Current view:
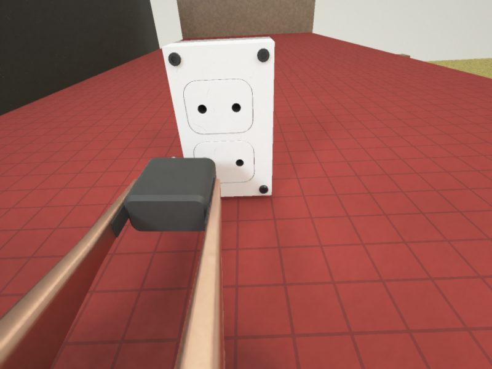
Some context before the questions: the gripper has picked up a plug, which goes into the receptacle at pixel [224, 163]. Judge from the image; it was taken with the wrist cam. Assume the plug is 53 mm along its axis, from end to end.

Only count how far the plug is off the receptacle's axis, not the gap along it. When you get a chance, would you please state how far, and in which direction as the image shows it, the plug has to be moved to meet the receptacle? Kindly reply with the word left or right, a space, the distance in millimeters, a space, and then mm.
right 21.6 mm
